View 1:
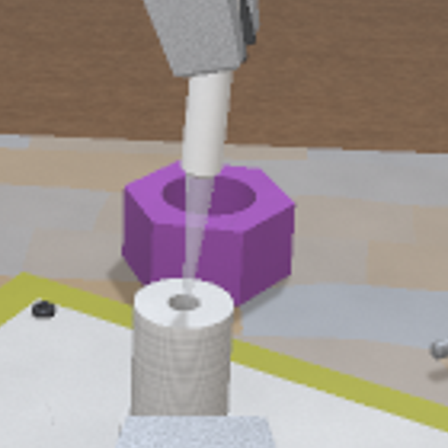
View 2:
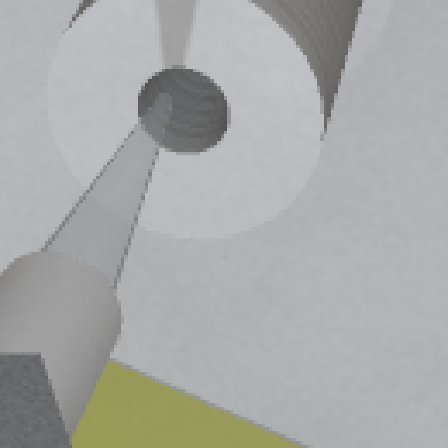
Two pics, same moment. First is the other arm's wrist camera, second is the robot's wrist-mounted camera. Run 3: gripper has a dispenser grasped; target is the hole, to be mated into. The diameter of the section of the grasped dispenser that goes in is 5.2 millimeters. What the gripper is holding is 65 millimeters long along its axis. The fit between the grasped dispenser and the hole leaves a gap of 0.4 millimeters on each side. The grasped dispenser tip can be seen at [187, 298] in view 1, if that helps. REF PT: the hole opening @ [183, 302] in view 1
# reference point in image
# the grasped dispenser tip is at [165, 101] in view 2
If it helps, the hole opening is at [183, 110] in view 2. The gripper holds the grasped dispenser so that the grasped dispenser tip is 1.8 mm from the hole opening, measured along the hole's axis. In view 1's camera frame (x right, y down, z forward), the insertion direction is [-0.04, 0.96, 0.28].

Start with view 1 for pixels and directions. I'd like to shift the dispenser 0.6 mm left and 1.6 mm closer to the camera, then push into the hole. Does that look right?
No. That move goes the wrong way. Tilt the dispenser's back end 3° left, pivoting on its tip. Move the dispenser 0.6 mm left and 1.6 mm farther from the camera. Then guide it straight in.

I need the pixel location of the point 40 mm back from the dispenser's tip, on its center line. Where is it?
[209, 87]

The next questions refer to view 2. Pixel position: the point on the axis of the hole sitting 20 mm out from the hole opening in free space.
[121, 261]

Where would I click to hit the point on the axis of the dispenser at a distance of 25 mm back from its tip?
[58, 308]

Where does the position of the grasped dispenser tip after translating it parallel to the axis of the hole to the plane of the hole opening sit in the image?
[170, 88]

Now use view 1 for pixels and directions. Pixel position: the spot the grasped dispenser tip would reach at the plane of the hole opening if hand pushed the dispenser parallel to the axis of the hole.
[186, 307]

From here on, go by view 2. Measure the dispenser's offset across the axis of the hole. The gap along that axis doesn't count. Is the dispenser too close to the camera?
Yes.

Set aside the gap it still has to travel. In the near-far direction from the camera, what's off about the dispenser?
It's too near the camera.

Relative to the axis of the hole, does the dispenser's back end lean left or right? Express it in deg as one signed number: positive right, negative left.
-2

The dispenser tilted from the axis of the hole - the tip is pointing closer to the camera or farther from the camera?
Closer

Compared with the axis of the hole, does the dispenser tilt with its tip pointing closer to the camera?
Yes
